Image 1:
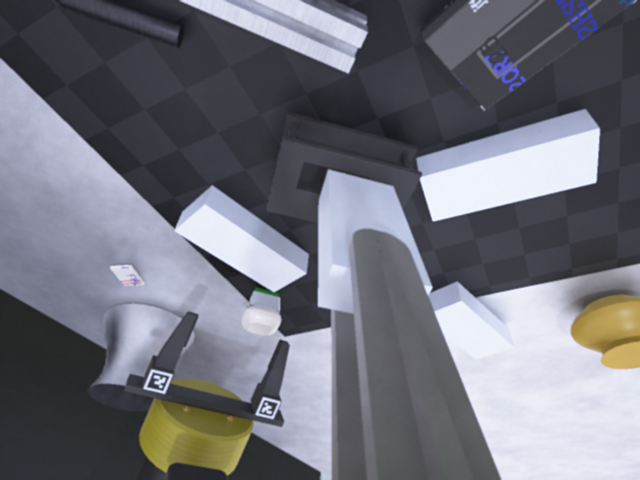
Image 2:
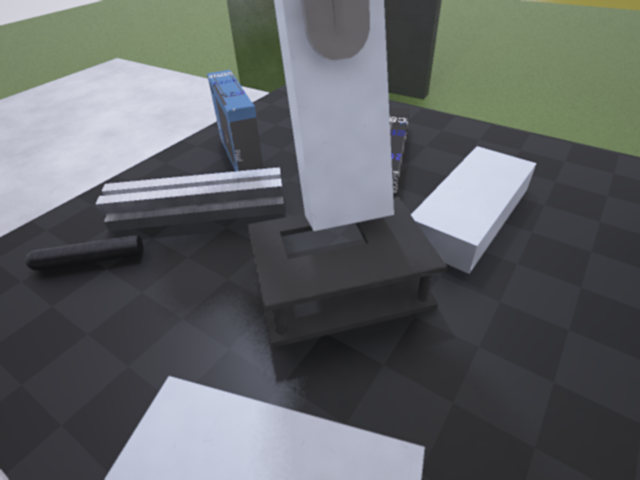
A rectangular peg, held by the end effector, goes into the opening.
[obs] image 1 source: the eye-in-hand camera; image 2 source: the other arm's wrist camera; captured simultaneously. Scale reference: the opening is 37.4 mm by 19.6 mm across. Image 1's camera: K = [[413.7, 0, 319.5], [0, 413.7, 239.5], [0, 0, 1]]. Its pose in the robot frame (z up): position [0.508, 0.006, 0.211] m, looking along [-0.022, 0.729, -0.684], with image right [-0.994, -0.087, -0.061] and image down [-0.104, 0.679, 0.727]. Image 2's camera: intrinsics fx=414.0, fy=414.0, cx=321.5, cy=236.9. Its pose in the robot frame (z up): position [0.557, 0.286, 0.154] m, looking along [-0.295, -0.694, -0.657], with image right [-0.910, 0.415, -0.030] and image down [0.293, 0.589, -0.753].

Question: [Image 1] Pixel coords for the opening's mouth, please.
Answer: (332, 183)

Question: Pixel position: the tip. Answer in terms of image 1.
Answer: (355, 193)

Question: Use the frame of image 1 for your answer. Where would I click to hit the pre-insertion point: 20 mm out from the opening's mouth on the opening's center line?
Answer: (330, 207)

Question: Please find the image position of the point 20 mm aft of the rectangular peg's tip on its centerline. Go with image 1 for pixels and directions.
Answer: (358, 209)

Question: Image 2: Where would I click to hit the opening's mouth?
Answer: (323, 237)

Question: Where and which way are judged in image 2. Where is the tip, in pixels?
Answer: (348, 215)

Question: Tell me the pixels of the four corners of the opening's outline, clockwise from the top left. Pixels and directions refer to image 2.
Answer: (279, 231), (355, 217), (368, 243), (287, 259)

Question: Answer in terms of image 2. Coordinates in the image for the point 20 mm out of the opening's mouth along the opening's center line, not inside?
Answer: (322, 202)

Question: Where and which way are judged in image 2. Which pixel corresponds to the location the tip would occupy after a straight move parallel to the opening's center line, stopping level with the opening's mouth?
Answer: (348, 228)

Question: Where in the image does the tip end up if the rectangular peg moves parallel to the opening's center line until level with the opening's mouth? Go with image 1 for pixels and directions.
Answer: (355, 184)

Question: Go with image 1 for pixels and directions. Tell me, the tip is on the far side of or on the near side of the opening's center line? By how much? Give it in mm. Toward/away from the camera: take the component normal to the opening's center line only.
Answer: 0.7 mm to the far side

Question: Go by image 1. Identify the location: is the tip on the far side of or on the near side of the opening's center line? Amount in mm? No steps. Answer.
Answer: 0.7 mm to the far side

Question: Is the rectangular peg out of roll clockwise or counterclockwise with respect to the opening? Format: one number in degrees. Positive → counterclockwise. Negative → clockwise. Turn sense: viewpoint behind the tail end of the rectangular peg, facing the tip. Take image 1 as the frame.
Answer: 0

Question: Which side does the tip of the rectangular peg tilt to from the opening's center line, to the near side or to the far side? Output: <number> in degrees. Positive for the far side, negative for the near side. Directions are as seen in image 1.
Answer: 16

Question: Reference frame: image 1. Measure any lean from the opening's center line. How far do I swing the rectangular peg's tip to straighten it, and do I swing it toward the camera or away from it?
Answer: 16°, toward the camera

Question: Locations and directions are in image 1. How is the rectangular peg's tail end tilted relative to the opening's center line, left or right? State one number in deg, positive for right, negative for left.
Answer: 4

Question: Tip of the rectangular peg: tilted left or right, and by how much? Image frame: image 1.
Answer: Left by 4°

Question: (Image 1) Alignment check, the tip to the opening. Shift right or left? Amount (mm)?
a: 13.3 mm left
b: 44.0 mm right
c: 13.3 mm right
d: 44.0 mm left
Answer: a

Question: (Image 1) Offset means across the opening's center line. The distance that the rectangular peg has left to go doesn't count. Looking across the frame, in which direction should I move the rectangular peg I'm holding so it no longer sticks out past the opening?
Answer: To the left.

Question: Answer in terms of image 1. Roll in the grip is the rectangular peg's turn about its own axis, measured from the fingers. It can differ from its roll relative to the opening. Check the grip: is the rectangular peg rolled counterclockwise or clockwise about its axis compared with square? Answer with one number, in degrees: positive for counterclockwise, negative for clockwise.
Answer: 0

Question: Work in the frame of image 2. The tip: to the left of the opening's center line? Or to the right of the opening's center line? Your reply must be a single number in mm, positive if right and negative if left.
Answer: 11.6

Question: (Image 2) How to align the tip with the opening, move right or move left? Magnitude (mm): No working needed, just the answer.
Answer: 11.6 mm left
